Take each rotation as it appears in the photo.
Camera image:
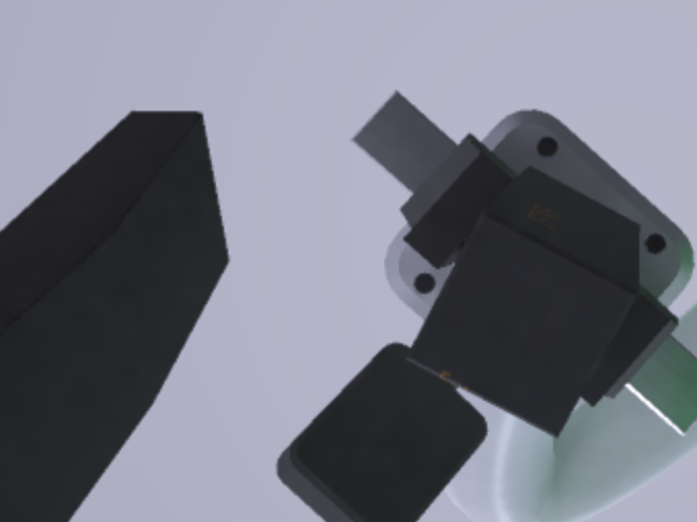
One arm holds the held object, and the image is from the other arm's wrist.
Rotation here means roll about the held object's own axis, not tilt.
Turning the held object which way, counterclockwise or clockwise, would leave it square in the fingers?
Clockwise
